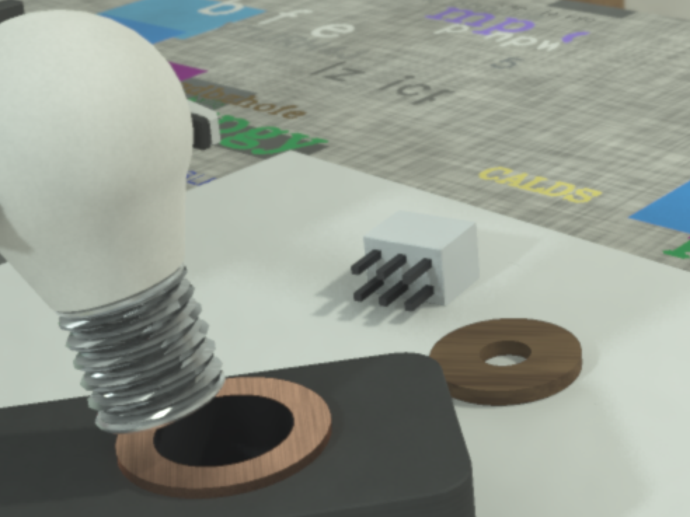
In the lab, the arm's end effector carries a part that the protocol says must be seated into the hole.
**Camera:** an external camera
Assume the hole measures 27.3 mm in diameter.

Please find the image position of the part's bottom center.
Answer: (163, 402)
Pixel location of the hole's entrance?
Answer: (224, 429)
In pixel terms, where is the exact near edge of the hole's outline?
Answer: (230, 465)
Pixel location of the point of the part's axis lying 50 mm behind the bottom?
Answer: (72, 161)
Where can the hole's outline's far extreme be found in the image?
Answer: (218, 396)
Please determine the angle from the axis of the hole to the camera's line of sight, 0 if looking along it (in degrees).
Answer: 60.5 degrees
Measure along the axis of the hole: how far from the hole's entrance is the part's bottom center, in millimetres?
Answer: 8 mm
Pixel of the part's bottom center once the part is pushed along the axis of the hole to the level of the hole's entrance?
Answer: (168, 440)
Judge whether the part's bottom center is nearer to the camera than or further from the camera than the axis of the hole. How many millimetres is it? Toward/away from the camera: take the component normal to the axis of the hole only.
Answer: Nearer, 1 mm
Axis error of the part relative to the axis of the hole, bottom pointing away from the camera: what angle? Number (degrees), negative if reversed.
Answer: -7.6
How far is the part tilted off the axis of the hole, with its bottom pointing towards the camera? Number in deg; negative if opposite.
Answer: +7.6
